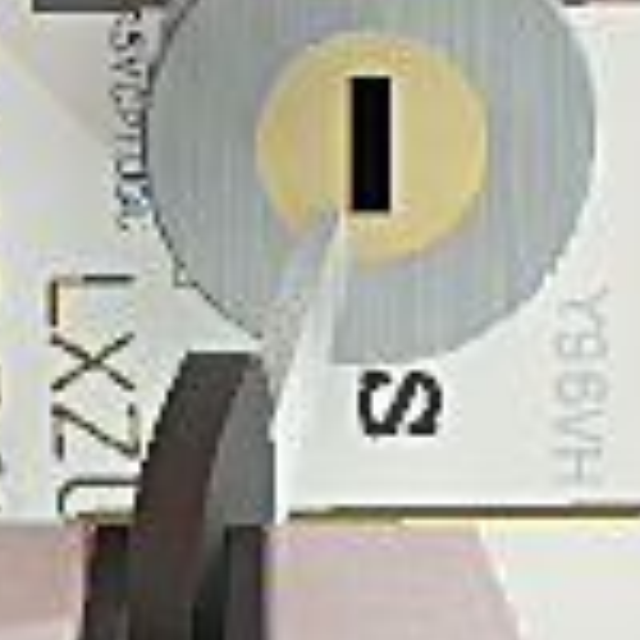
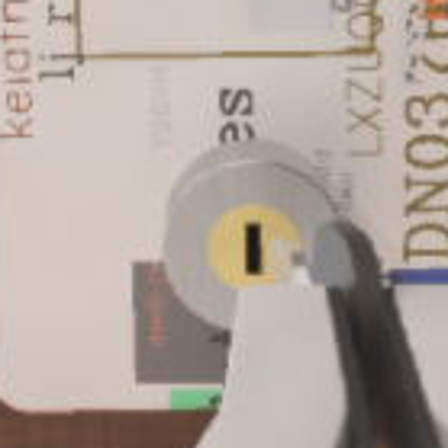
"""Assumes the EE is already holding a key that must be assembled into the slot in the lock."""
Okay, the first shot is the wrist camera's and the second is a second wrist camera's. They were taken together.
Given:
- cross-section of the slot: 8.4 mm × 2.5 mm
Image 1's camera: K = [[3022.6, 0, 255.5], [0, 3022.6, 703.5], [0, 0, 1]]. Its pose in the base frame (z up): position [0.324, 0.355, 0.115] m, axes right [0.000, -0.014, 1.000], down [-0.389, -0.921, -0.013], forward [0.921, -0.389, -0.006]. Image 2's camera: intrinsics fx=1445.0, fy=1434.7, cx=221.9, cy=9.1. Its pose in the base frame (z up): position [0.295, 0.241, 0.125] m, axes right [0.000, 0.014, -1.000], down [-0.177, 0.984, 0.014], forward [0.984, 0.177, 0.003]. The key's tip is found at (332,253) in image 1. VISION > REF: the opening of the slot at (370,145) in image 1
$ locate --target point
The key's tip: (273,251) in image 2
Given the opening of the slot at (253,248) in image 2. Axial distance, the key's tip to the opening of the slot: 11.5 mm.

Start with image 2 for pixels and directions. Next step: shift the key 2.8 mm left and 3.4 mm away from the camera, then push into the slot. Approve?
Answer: No. Swing the key's tail end 9° left and 8° away from the camera, pivoting on its leading end. Then make that move, and push it straight in.
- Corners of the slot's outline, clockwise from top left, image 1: (349,76), (391,75), (391,214), (350,215)
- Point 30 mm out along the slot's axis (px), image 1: (391,275)
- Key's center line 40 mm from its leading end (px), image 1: (221,592)
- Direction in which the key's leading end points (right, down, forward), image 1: [0.15, -0.51, 0.85]
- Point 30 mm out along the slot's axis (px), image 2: (258,326)
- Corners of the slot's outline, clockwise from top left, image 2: (245,222), (261,221), (262,274), (245,274)
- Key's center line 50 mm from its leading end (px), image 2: (357,343)
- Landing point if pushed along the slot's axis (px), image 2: (270,225)
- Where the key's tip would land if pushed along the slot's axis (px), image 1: (327,205)

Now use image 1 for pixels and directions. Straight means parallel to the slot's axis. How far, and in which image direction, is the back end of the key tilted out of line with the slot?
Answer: 9° to the left
